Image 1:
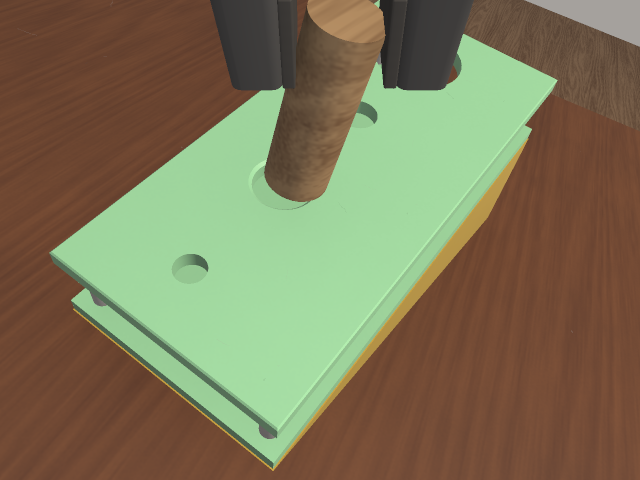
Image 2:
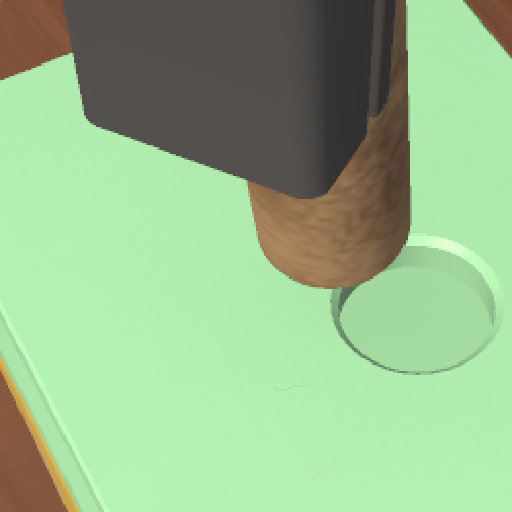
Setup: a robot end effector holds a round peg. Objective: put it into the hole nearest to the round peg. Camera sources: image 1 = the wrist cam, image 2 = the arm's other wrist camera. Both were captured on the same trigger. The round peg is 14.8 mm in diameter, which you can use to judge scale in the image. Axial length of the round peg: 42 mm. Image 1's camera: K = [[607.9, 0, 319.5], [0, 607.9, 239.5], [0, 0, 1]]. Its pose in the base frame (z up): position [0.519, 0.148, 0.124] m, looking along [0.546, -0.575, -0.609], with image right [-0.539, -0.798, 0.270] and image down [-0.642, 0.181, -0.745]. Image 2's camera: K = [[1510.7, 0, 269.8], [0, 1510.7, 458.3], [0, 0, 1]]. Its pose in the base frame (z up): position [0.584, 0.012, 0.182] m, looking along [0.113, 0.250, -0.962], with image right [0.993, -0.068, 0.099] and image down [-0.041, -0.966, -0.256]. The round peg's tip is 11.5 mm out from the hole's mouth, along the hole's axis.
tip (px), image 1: (296, 176)
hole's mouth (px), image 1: (283, 182)
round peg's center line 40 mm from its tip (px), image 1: (344, 27)
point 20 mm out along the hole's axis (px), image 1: (288, 123)
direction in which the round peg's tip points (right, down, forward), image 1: [-0.24, 0.58, 0.78]
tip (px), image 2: (333, 220)
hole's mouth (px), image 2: (416, 302)
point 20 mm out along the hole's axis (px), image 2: (426, 169)
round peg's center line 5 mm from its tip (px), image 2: (329, 192)
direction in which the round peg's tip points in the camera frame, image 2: [0.10, 0.38, 0.92]
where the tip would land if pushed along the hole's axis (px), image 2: (333, 293)
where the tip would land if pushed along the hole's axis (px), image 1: (293, 208)
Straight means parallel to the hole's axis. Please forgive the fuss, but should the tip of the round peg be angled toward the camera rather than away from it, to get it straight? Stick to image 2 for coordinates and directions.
Yes
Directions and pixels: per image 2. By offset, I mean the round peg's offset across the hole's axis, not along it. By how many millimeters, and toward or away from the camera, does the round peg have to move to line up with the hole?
1 mm toward the camera.
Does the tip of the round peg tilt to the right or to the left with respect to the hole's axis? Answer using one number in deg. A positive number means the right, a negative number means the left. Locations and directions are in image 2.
3
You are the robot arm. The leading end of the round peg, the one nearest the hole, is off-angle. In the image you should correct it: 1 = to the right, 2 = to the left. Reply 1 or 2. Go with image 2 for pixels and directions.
2
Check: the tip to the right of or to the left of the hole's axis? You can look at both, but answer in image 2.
left
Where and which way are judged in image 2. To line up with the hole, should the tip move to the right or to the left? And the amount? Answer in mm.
right, 8 mm
